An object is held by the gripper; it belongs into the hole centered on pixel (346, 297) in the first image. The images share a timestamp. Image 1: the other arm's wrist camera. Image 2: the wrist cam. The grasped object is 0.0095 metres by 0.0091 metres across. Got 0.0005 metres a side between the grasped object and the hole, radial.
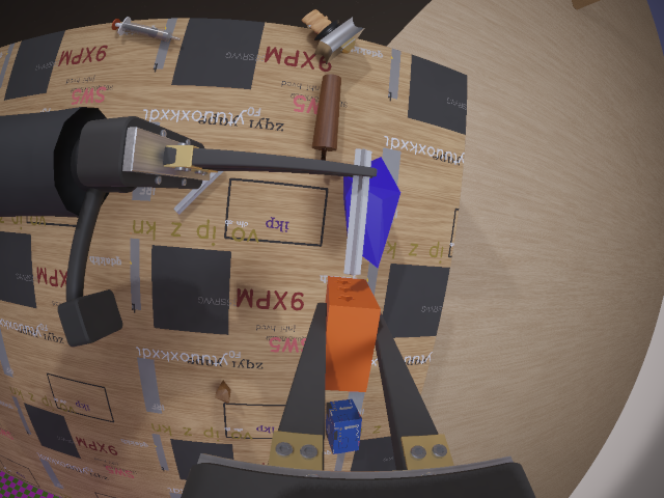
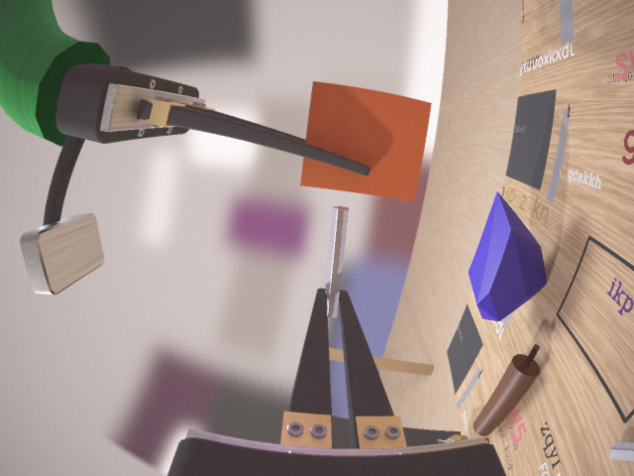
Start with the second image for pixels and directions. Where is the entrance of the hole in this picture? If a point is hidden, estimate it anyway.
[328, 185]
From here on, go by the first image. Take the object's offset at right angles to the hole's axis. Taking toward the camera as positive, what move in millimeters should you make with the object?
9.1 mm
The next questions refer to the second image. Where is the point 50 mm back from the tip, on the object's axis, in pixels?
[333, 287]
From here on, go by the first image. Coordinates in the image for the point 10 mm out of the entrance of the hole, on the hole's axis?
[348, 280]
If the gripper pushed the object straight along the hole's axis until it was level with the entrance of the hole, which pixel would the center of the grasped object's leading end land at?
[349, 293]
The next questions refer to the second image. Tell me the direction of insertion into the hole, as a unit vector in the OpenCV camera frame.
[0.12, -0.92, -0.37]
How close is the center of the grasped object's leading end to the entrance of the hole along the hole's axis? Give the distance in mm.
11.6 mm
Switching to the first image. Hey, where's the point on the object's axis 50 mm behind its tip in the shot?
[359, 186]
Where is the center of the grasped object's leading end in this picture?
[351, 274]
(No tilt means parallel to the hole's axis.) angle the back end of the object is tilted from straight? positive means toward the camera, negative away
-3°
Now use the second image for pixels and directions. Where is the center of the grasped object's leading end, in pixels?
[341, 207]
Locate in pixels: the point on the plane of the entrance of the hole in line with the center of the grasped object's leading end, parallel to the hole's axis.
[344, 187]
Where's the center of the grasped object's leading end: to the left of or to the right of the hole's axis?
Right
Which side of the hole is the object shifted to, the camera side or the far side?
The far side, 2.7 mm.
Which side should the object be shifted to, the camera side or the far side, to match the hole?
The camera side, 2.7 mm.
